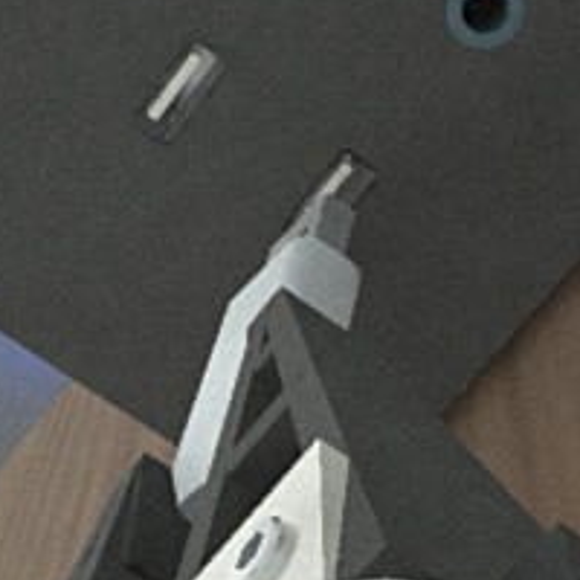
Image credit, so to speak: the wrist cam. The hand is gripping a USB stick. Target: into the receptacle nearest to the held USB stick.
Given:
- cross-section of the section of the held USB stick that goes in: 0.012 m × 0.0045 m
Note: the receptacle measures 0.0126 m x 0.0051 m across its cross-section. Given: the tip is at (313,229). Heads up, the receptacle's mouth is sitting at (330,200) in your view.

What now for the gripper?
Swing the USB stick's back end 12 degrees right and 16 degrees toward the camera, pivoting on its tip. Shift the USB stick 2.3 mm right and 1.2 mm toward the camera. Then push it straight in.

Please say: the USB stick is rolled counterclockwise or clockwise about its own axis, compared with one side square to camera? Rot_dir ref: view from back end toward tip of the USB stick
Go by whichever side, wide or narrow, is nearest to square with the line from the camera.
Clockwise
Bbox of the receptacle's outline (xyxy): [284, 150, 377, 249]
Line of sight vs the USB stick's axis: 39 degrees
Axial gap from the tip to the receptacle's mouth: 6.6 mm
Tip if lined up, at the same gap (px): (331,219)
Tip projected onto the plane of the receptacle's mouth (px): (312,210)
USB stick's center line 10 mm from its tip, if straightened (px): (314,260)
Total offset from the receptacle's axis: 2.6 mm
